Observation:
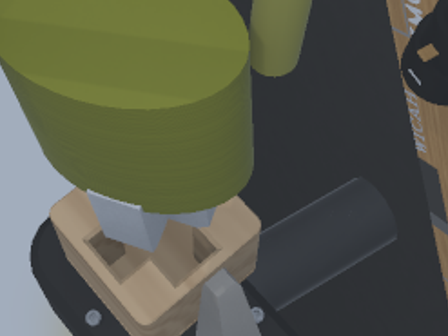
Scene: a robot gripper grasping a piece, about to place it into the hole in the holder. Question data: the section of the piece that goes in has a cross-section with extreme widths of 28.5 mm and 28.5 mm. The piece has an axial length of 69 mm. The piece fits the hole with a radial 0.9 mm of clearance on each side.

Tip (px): (157, 196)
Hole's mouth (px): (154, 217)
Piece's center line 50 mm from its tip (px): (127, 84)
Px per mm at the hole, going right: 4.2
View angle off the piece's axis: 23 degrees
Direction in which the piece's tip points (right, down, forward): [0.09, 0.50, 0.86]
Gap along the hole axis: 18.3 mm
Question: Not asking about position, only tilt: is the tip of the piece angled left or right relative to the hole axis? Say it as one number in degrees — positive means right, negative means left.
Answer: 3
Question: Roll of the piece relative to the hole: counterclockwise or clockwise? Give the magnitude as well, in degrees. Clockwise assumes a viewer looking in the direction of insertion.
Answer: Counterclockwise, 29 degrees
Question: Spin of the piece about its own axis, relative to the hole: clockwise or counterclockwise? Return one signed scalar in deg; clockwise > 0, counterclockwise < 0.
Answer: -29
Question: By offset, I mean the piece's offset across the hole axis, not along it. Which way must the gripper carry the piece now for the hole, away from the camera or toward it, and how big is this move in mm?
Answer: Away from the camera, 2.3 mm.
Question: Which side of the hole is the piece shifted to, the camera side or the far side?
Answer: The camera side, 2.3 mm.
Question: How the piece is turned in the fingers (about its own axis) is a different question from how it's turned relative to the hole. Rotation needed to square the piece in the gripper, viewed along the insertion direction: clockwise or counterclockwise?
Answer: Counterclockwise
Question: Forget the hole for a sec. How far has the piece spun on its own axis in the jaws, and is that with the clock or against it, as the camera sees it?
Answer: 23 degrees with the clock
